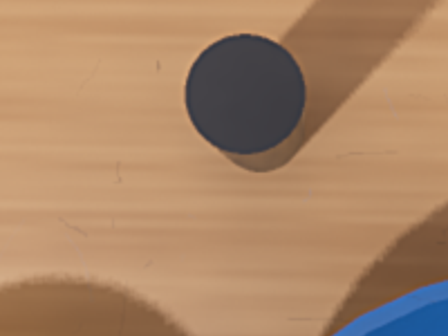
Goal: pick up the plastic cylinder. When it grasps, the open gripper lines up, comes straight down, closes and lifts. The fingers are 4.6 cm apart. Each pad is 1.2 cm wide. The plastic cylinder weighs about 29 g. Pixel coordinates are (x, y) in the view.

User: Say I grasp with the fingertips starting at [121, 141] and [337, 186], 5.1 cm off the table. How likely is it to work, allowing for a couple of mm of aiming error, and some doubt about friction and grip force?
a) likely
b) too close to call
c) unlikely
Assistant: b
